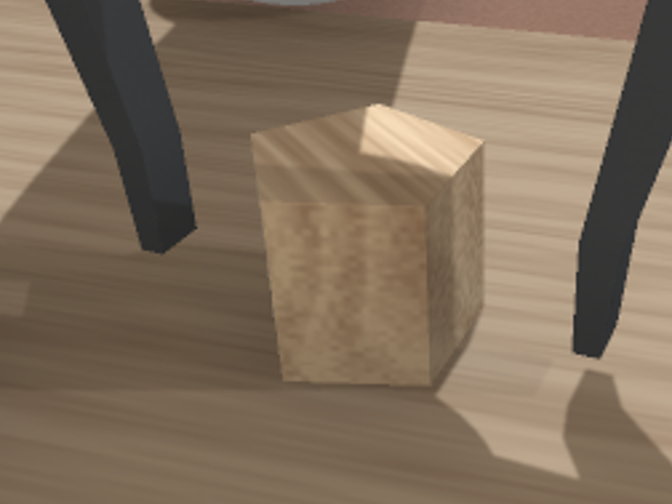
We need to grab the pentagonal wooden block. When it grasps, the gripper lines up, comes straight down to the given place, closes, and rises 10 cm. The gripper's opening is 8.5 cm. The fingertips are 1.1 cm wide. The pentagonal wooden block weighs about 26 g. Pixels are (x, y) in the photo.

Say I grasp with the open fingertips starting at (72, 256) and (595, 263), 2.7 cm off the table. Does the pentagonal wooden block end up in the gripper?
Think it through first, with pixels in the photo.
Way in: clear.
The fingers overlap it by 0.9 cm from their tips.
Width at the pads: 2.7 cm
Once gripped, the pads press on it about 20° from head-on.
Weight: about 26 g
Center of mass: (366, 243), 1.8 cm horizontally from the middle of where it's gripped
The pads can hold that.
Answer: Yes
